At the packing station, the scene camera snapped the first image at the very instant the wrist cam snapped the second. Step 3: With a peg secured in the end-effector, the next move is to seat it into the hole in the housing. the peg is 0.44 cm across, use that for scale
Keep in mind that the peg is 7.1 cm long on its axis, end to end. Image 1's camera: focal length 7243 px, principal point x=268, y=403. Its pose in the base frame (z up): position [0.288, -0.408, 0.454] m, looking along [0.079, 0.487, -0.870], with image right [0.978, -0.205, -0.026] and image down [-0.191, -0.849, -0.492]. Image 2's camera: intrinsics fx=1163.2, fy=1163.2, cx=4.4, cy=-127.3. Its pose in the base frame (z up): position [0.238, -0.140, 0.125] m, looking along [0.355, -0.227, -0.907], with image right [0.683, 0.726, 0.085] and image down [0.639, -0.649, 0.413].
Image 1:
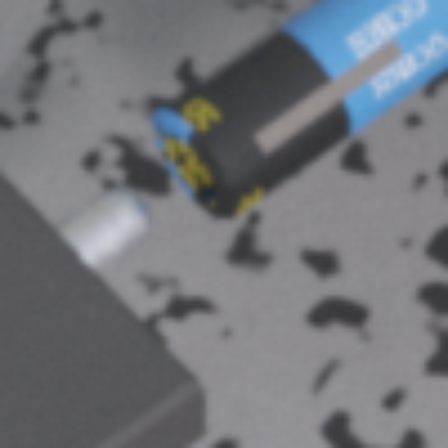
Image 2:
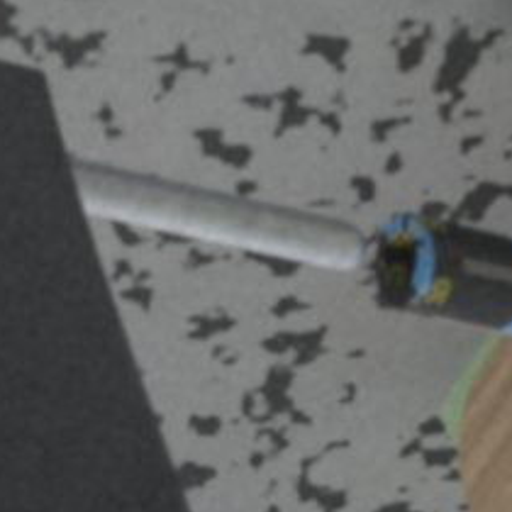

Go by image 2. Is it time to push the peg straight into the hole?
Yes. It's lined up and straight, so push it straight in.
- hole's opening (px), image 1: x=190, y=168
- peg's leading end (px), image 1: x=143, y=203
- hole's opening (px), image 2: x=400, y=259
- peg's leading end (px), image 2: x=361, y=249
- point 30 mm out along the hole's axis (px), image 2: x=99, y=191
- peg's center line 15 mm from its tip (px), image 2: x=213, y=215
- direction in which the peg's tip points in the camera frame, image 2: [0.94, 0.27, 0.21]
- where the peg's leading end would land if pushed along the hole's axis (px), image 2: x=398, y=257
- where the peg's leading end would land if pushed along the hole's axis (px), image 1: x=190, y=170
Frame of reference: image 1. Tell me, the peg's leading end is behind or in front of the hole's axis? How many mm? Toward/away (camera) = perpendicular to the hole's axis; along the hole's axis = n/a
0 mm
